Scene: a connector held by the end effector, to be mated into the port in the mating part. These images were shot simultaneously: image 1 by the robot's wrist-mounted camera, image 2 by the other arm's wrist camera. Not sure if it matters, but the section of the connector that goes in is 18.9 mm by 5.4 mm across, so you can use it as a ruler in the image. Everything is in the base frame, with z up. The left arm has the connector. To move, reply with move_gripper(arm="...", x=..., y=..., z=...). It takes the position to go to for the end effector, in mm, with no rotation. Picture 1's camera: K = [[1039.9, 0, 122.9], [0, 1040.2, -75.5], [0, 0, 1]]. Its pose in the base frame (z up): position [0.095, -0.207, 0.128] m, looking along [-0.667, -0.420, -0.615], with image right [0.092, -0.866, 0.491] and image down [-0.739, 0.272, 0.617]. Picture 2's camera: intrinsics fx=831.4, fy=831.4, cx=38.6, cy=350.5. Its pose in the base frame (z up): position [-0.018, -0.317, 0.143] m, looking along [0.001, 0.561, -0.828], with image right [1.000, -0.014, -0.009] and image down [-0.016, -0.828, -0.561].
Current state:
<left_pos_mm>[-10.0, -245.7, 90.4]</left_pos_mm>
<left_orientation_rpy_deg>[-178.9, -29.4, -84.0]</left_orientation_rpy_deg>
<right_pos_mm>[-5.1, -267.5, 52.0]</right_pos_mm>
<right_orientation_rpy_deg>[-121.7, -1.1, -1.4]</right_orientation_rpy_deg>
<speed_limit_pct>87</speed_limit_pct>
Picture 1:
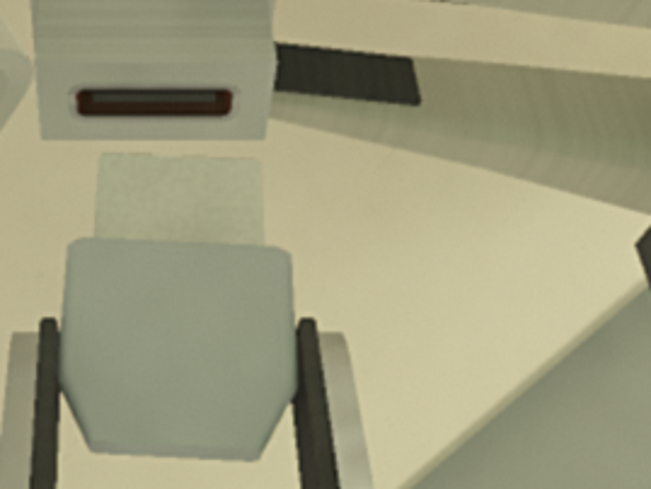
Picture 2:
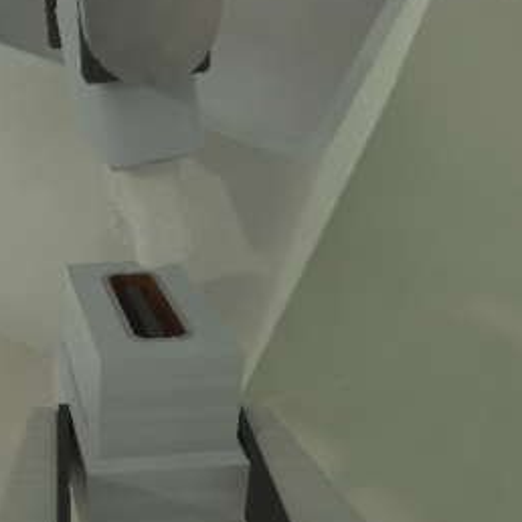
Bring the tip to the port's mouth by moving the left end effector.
move_gripper(arm="left", x=-9.9, y=-247.6, z=81.4)
